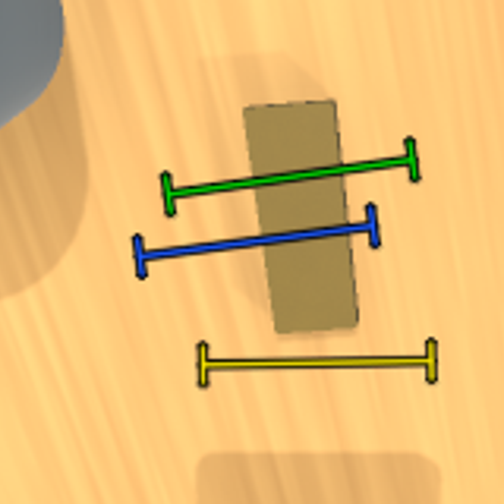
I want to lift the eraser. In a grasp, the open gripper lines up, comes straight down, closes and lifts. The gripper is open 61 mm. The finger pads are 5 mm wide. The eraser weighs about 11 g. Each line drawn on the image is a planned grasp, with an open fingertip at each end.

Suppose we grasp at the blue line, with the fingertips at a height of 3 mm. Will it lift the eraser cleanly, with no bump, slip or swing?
Yes.
